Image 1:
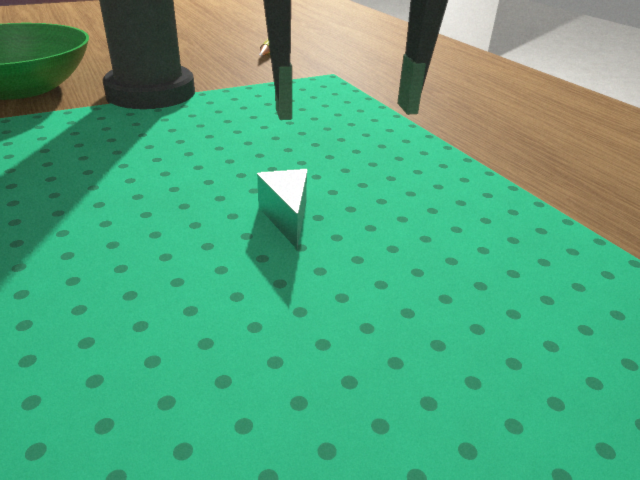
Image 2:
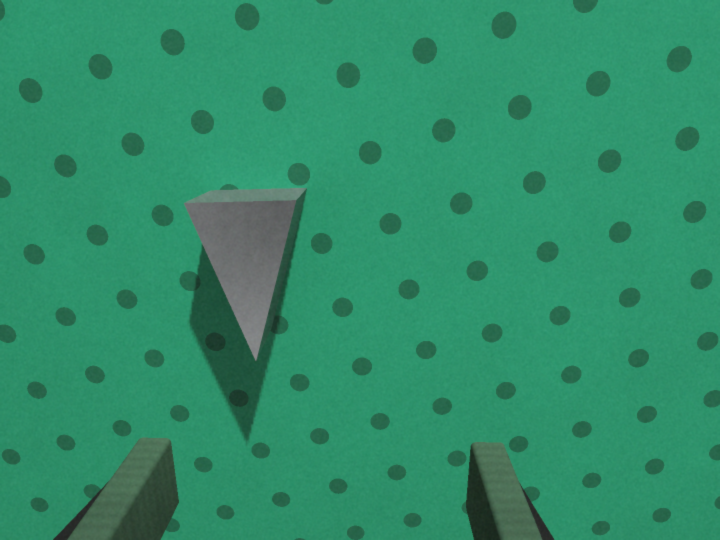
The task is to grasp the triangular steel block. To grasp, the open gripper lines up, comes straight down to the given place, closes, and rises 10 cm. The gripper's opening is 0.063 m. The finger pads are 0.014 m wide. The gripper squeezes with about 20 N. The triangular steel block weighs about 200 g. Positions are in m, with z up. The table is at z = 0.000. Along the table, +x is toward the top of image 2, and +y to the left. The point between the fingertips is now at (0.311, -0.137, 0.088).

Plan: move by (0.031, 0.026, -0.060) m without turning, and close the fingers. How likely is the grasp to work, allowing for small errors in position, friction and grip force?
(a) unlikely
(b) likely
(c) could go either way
c

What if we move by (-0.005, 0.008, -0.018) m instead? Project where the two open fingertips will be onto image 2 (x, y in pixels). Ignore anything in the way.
(173, 439) and (420, 442)

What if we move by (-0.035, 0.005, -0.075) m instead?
(245, 414) and (410, 416)

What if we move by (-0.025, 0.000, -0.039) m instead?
(232, 451) and (438, 454)

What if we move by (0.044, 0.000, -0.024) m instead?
(193, 247) and (460, 248)
